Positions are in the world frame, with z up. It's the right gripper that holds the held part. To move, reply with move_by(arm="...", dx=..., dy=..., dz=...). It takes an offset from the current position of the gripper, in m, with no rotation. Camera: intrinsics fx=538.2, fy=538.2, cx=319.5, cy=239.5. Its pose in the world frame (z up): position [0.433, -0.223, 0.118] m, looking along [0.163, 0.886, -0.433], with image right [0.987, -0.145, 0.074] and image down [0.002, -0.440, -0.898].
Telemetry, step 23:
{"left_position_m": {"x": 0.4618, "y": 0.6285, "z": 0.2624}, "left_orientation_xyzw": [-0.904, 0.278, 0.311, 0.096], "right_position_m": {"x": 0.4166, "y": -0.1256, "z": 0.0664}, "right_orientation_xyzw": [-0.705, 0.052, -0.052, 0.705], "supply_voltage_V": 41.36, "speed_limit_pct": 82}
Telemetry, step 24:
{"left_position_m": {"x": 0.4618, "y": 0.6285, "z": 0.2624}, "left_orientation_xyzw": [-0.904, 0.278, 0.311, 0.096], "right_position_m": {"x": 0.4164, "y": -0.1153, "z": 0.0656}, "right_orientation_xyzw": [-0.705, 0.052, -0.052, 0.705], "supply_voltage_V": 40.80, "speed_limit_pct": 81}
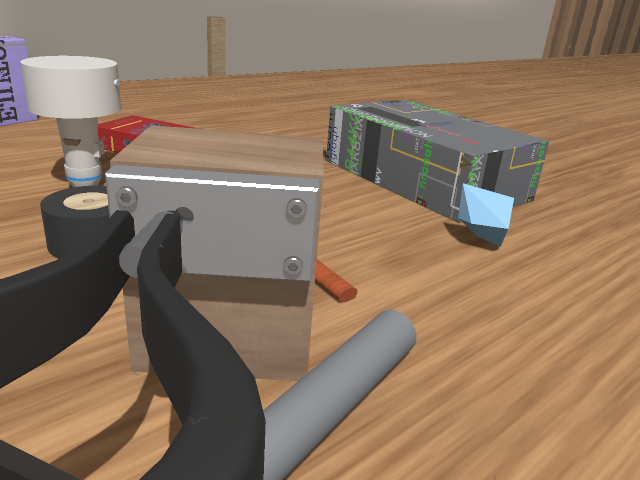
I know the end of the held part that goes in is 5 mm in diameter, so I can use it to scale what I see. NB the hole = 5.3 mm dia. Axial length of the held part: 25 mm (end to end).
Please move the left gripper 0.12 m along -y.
move_by(arm="left", dx=0.0000, dy=-0.1200, dz=0.0000)

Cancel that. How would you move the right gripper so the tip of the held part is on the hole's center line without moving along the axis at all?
move_by(arm="right", dx=-0.0001, dy=0.0000, dz=-0.0040)

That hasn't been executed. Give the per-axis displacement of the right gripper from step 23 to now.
{"x": -0.0002, "y": 0.0103, "z": -0.0008}
